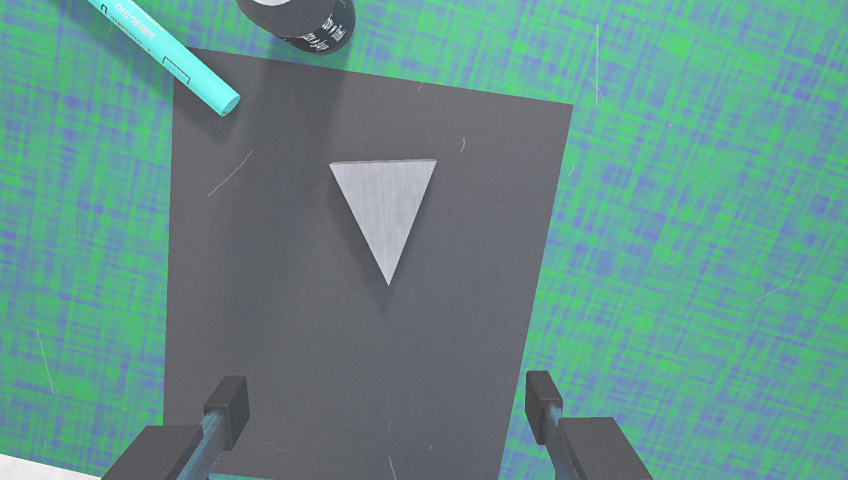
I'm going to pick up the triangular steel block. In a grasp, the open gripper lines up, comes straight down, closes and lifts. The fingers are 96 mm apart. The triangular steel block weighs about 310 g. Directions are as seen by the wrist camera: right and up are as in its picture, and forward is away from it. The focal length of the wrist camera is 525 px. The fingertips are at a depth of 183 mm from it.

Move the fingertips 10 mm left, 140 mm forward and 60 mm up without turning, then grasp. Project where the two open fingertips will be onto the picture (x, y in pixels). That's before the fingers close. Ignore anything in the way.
(308, 230) and (465, 228)

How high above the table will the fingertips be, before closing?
9 mm

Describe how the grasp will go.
It's held firmly, and lifts cleanly.
